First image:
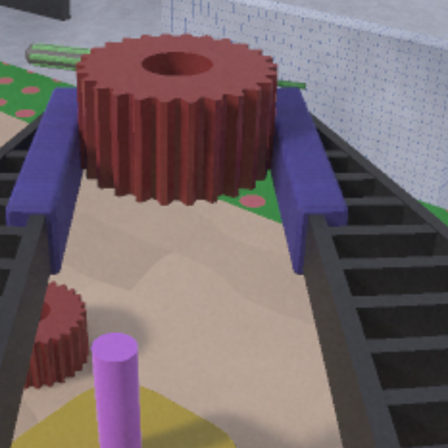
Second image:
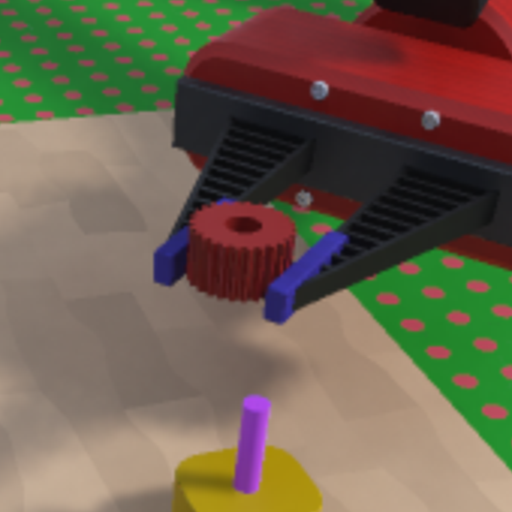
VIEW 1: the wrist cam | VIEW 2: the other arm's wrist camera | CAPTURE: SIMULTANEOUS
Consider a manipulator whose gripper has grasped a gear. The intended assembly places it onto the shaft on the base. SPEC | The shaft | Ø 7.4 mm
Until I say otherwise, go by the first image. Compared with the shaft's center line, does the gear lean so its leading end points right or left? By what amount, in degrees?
0.4° left
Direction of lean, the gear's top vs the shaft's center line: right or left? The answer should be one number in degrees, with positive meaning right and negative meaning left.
+0.4
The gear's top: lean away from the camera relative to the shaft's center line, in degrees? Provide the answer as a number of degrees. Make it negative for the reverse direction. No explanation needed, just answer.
-0.7
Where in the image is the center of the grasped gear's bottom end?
[176, 157]
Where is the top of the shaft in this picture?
[114, 347]
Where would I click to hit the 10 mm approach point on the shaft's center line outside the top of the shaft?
[112, 297]
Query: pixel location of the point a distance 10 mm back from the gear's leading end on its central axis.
[176, 90]
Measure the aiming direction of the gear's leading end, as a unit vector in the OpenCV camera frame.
[-0.01, 0.91, 0.41]
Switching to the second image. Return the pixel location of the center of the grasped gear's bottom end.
[237, 277]
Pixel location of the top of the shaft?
[256, 403]
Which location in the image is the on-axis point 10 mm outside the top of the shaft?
[261, 371]
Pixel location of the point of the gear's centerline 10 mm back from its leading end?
[241, 239]
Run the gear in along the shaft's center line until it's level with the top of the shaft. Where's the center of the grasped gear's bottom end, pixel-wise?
[225, 392]
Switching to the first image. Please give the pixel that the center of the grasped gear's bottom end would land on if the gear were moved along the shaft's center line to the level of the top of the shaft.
[175, 347]
